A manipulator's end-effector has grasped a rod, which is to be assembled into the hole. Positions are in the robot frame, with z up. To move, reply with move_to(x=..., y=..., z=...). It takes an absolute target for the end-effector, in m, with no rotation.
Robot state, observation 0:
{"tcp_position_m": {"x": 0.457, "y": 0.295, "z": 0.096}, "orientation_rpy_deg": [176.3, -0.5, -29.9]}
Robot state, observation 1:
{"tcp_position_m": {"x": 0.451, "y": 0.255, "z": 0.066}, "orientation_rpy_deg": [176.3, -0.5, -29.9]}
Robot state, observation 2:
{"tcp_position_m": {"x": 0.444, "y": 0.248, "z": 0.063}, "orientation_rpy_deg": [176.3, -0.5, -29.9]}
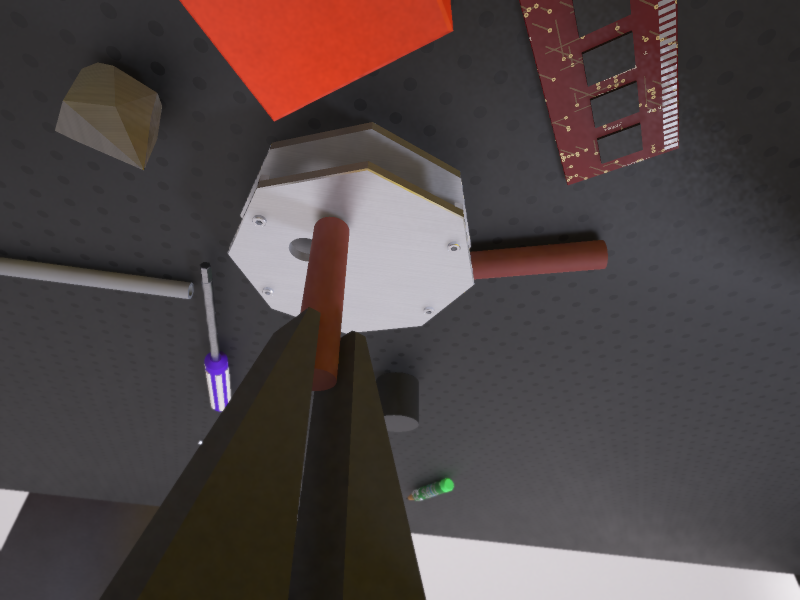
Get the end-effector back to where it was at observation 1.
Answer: move_to(x=0.451, y=0.255, z=0.066)
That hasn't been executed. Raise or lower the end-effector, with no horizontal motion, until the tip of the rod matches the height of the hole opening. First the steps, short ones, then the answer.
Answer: Now at {"x": 0.444, "y": 0.248, "z": 0.063}
Move by {"x": 0.000, "y": 0.000, "z": -0.002}
x: 0.444 + 0.000 = 0.444
y: 0.248 + 0.000 = 0.248
z: 0.063 - 0.002 = 0.061
Answer: move_to(x=0.444, y=0.248, z=0.061)
